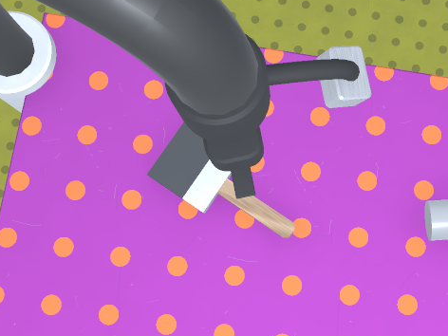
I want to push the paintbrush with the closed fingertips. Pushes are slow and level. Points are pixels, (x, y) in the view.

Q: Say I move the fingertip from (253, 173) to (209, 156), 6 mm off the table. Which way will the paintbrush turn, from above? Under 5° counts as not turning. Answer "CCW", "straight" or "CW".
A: CCW
